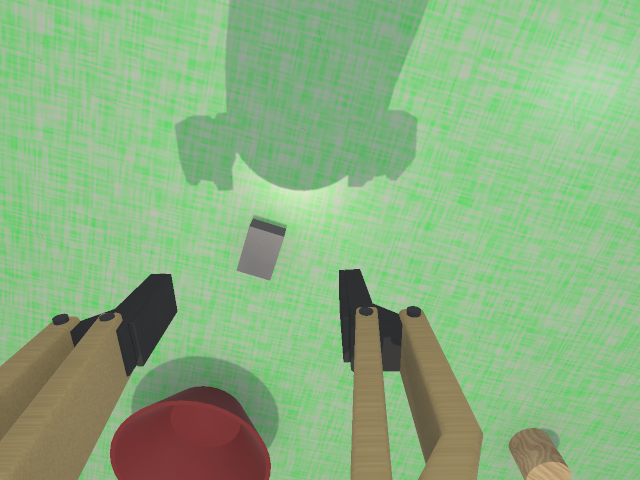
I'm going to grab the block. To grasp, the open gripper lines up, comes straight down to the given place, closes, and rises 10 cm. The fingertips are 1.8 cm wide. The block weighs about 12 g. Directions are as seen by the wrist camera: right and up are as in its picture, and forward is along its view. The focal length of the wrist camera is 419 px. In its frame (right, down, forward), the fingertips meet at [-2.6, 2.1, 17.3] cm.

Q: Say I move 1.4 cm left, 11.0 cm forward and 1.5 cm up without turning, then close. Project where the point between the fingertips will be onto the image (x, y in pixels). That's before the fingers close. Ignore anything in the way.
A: [260, 249]

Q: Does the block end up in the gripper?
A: Yes.

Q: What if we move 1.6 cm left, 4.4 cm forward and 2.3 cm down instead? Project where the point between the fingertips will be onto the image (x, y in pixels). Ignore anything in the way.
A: [238, 325]

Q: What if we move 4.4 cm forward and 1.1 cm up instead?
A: [269, 259]

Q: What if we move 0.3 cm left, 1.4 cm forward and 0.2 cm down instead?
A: [253, 291]

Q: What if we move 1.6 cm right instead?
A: [296, 290]

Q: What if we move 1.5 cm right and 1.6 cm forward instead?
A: [295, 286]

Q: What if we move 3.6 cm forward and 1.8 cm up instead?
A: [267, 246]

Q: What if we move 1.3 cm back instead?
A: [251, 295]

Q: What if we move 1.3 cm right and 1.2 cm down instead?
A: [288, 320]
